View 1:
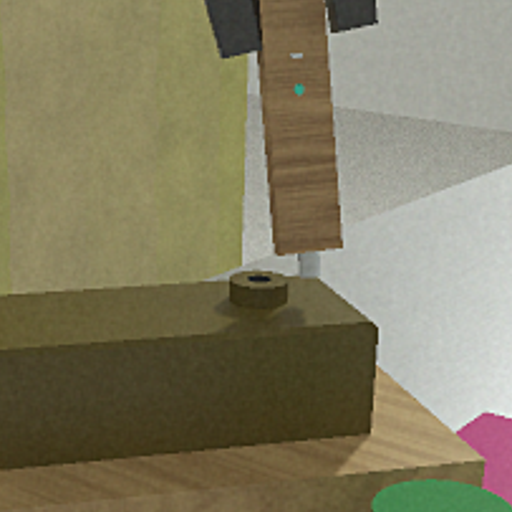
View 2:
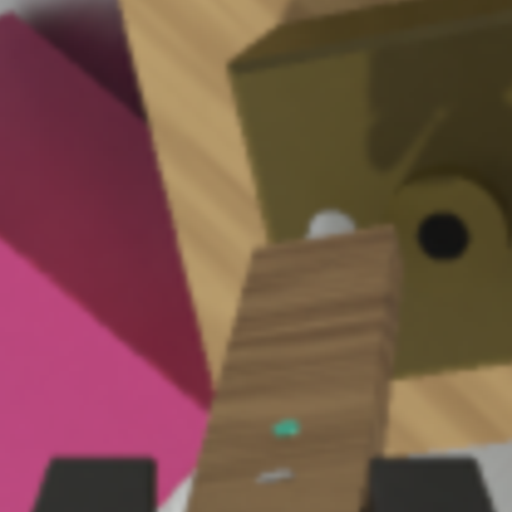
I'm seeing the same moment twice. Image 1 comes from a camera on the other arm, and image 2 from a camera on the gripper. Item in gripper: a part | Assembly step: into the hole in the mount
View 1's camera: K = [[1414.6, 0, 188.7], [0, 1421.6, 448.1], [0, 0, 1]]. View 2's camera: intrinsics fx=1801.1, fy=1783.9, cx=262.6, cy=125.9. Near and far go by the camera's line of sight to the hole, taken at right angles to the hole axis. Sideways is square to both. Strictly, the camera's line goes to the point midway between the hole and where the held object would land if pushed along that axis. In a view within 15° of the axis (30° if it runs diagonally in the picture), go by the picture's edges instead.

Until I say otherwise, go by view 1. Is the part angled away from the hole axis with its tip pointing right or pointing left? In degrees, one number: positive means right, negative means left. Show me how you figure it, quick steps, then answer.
Tip at (310, 276)
30 mm back along its center line: (297, 115)
If it were straight, that would be at (318, 117)
The difference has a component of 21.1 px left
At about 5.42 px/mm, that's 21.1 / 5.42 = 3.9 mm
Its back end leans asin(3.9 / 30) = 7° that way, so its tip points right
Answer: 7
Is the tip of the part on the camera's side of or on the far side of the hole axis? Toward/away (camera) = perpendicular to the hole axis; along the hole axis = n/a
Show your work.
View 1: tip at (310, 276), hole at (259, 279)
View 2: tip at (332, 231), hole at (443, 236)
Let g be the gap along the axis, d the offset away from view 1's camera, and s the offset to the right in view 1
s ≈ 9.7 mm
In view 1 it looks 0.8 mm out along the axis: 0.96 g + 0.29 d - 0.01 s = 0.8
In view 2 it looks 3.8 mm out along the axis: 0.31 g + 0.91 d + 0.26 s = 3.8
Solving: g = 0.6 mm, d = 1.2 mm
Answer: far side
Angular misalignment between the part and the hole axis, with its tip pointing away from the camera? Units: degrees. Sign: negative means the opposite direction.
-10
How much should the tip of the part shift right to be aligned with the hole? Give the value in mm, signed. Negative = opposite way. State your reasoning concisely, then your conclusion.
Tip at (310, 276), hole at (259, 279)
Gap along the axis ≈ 0.6 mm
Pushed straight in, it lands at (310, 279)
Its miss has a component of 50.9 px right
Scale that way ≈ 5.23 px/mm
Offset = 50.9 / 5.23 = 9.7 mm
Answer: -9.7
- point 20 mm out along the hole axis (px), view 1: (263, 174)
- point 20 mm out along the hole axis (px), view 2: (408, 309)
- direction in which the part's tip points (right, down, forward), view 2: [0.12, -0.41, 0.90]
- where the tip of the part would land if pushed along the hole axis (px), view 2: (334, 229)
